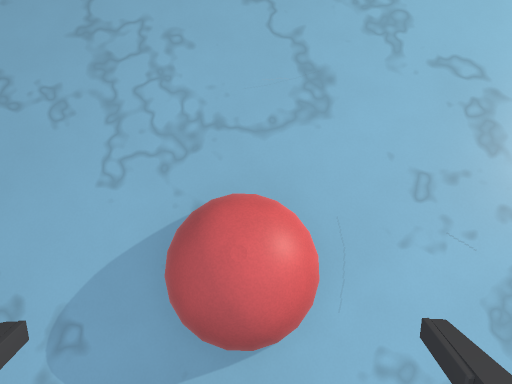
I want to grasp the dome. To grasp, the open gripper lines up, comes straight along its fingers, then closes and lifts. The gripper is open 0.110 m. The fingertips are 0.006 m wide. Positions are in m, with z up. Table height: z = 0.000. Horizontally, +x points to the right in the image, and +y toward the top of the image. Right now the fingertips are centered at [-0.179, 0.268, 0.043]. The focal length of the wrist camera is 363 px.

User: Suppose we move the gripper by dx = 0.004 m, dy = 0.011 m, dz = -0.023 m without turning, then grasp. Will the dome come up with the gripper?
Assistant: No.

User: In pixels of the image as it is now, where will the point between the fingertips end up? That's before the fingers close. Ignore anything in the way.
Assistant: [243, 295]

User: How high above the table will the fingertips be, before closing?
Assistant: 0.020 m
